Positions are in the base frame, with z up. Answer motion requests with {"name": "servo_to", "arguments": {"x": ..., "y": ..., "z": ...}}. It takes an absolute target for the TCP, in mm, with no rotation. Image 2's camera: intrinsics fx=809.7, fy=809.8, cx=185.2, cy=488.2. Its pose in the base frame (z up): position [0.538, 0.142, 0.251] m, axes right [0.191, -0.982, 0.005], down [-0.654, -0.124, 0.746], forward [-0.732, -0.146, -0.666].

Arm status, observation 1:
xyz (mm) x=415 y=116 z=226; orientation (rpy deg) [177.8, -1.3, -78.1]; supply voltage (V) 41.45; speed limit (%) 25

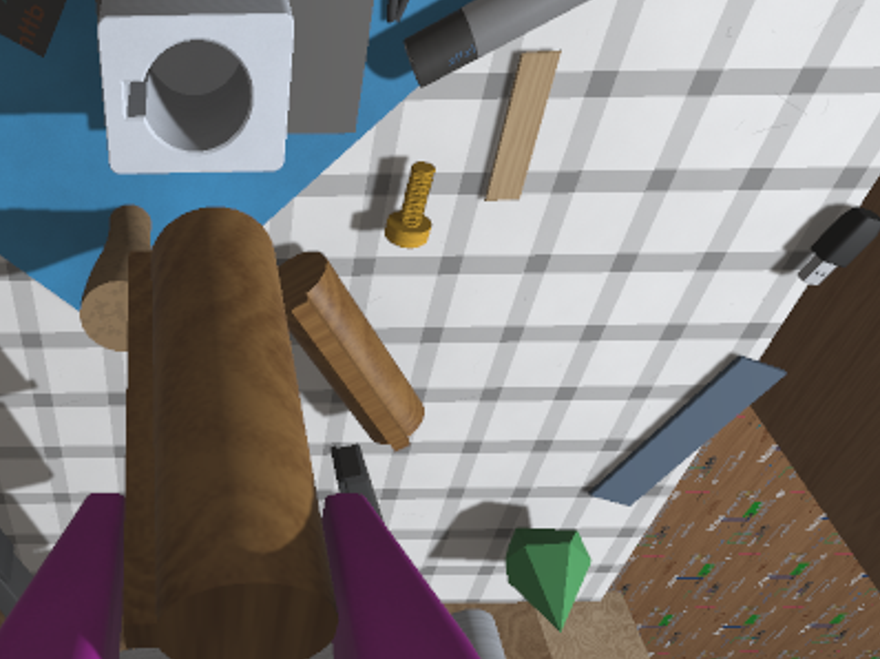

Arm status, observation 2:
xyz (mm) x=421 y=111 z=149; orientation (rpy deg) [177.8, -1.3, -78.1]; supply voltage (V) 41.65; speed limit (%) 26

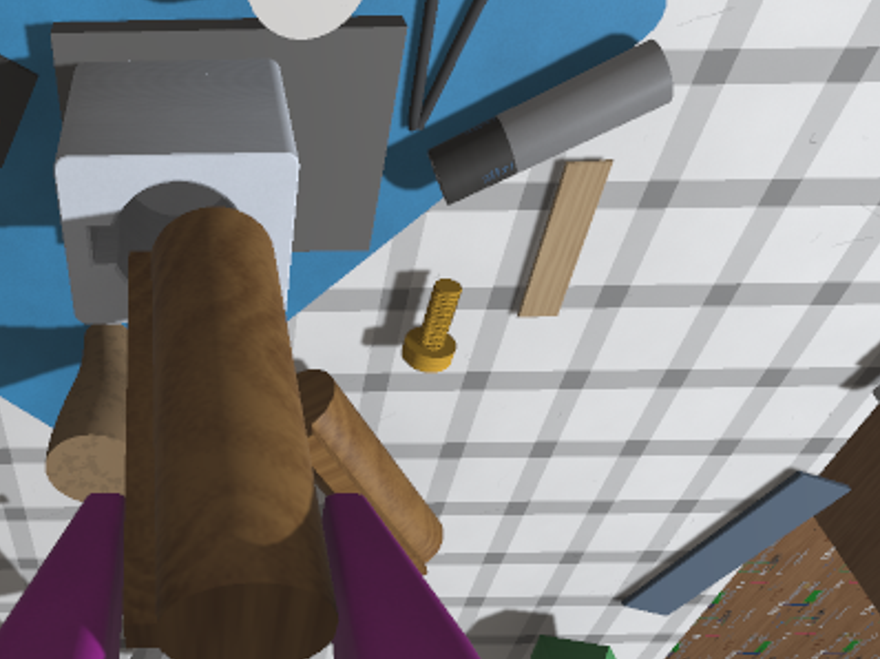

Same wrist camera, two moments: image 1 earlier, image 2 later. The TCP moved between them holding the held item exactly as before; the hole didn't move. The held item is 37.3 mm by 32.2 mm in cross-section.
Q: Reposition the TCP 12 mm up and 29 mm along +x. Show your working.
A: Now at x=421 y=111 z=149
Move by x=29 y=0 z=12
x: 421 + 29 = 450
y: 111 + 0 = 111
z: 149 + 12 = 161
Final answer: {"name": "servo_to", "arguments": {"x": 450, "y": 111, "z": 161}}
